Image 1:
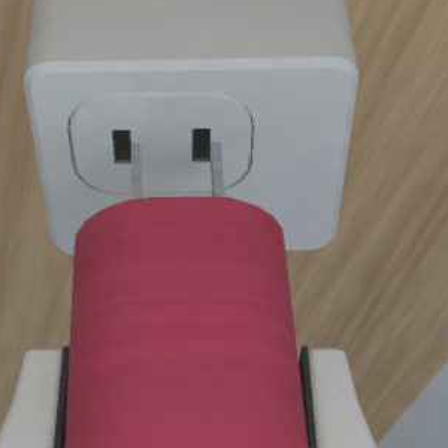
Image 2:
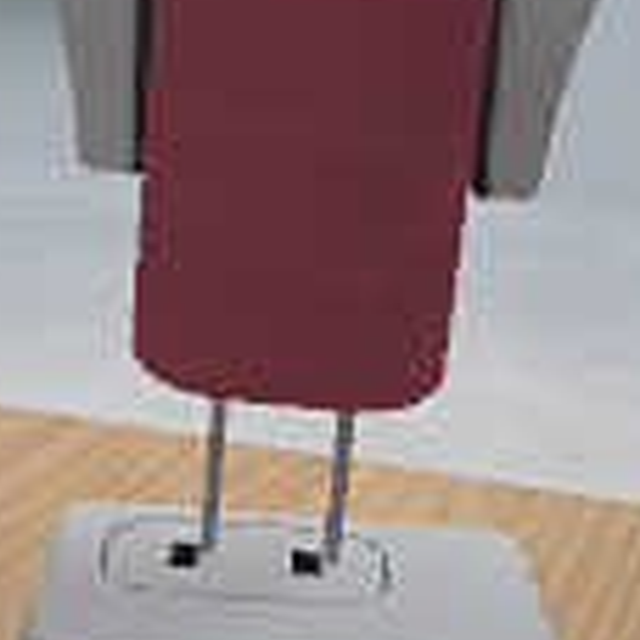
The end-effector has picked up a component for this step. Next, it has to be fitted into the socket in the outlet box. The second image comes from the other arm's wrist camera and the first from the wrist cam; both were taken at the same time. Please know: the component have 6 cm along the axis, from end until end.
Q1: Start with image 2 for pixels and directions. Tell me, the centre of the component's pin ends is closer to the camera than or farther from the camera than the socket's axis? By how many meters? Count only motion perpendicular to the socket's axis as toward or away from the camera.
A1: 0.0003 m closer
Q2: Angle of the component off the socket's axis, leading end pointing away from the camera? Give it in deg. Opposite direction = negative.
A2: +1.8
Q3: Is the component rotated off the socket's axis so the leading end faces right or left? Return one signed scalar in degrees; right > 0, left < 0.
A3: -1.1
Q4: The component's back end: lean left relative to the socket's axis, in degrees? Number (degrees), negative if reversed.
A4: -1.1
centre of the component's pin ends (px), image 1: (176, 154)
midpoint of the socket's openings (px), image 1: (161, 146)
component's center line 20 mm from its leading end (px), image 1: (179, 254)
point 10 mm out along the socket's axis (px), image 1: (161, 192)
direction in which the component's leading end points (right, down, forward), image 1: [-0.05, -0.77, 0.64]
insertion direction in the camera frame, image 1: [-0.03, -0.75, 0.67]
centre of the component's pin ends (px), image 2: (269, 548)
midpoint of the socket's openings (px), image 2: (246, 559)
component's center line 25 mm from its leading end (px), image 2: (293, 311)
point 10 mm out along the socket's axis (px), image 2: (252, 466)
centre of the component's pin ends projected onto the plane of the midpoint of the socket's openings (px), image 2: (268, 562)
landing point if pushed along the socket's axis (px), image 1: (176, 147)
